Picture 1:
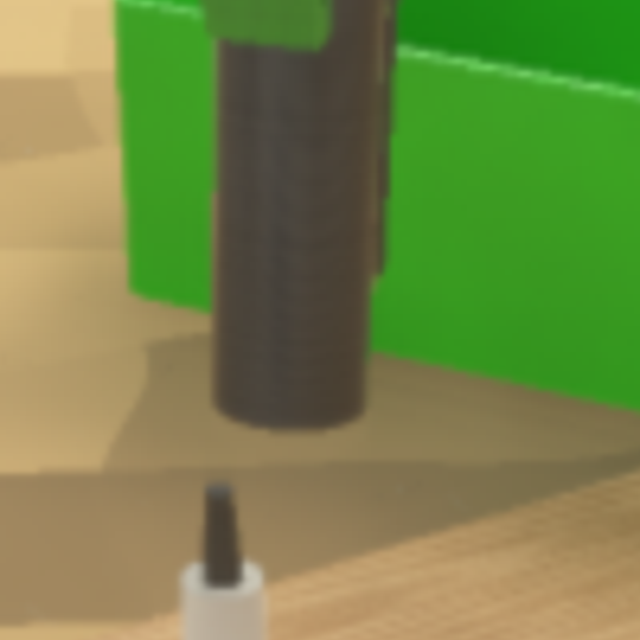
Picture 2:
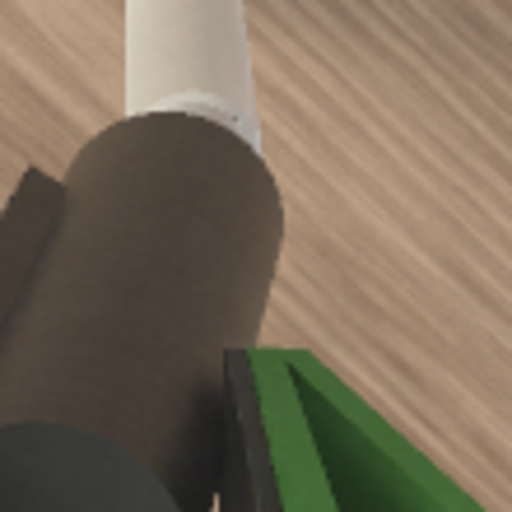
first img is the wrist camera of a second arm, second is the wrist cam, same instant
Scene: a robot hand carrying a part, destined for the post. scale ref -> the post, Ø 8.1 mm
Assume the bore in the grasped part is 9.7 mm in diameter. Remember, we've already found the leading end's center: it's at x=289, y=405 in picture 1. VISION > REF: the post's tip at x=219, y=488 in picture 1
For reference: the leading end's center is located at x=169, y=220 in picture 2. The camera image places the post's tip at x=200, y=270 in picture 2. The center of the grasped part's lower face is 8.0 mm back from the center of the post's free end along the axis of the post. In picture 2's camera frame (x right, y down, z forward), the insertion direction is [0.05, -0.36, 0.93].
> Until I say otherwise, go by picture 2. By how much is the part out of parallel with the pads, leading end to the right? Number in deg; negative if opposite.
+10
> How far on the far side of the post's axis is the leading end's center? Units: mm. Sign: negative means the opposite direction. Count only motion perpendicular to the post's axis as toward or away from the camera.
-6
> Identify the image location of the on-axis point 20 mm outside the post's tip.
x=207, y=387
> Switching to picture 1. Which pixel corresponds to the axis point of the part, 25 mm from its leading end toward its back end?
x=297, y=114
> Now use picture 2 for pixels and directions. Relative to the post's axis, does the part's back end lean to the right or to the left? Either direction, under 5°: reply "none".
left
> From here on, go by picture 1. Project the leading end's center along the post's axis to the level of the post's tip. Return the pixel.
x=290, y=487
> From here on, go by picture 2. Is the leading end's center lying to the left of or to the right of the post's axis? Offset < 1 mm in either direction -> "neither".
left
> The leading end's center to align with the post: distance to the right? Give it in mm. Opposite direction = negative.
+2
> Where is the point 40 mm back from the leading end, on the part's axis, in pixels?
x=76, y=471
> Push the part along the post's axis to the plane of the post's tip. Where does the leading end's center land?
x=168, y=179
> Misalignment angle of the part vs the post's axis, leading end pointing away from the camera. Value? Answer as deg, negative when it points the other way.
+1
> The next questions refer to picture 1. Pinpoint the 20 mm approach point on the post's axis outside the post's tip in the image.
x=211, y=277
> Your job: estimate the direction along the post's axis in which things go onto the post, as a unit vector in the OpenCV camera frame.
[-0.04, 0.80, 0.59]
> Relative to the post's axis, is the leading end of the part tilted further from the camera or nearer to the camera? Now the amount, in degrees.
nearer, 7°
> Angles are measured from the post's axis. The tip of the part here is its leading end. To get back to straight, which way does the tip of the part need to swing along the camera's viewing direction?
Away from the camera
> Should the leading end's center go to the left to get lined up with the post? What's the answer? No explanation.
yes
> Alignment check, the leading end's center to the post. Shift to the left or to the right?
left
